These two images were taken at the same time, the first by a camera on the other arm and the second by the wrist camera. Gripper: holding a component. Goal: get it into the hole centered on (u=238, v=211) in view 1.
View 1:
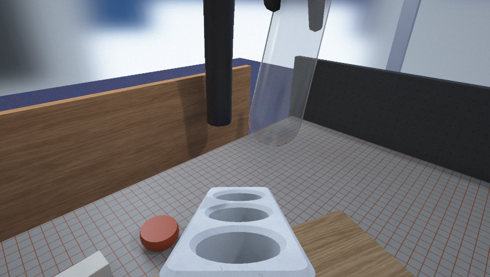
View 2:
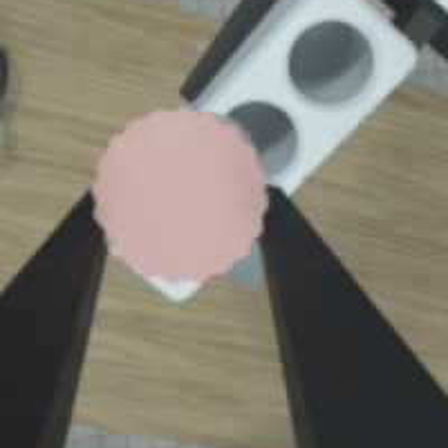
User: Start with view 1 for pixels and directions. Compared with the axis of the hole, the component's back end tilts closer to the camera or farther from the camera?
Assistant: closer
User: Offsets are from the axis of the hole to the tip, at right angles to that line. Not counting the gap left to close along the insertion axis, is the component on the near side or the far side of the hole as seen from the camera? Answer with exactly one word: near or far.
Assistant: far
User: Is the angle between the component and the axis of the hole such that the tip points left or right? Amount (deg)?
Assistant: 13.2° left
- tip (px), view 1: (268, 145)
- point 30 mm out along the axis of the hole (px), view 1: (238, 145)
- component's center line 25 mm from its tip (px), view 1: (281, 94)
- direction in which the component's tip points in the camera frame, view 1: [-0.22, 0.97, 0.10]
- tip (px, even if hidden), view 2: (213, 155)
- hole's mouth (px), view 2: (256, 143)
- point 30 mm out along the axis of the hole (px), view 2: (264, 174)
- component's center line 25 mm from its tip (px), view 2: (206, 163)
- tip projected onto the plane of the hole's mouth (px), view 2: (211, 127)
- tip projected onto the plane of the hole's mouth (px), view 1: (269, 207)
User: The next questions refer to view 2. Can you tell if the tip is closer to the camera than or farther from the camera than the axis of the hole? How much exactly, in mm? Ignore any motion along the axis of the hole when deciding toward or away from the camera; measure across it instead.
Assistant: 8.0 mm closer
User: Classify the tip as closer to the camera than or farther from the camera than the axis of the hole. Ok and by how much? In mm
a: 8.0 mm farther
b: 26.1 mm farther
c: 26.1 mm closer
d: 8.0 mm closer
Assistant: d
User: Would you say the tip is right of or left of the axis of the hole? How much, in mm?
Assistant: 13.3 mm left
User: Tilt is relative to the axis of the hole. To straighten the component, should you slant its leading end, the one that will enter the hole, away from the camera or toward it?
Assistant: toward
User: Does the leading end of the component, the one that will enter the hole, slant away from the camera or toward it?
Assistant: away
